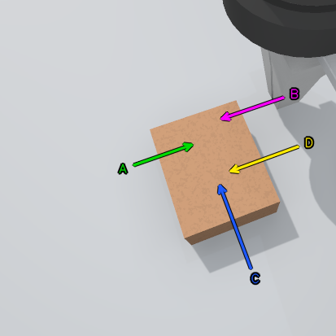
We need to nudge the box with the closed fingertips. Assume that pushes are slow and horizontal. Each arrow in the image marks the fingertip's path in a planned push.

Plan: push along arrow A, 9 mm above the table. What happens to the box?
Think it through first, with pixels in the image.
The push goes from (134, 164) to (191, 145).
In the image, it goes mostly right.
The center of mass is at (214, 171).
The push's line passes above the center of mass.
Pushing right, above the center of mass, turns it clockwise.
Answer: It slides, and turns clockwise by about 25° (seen from above).
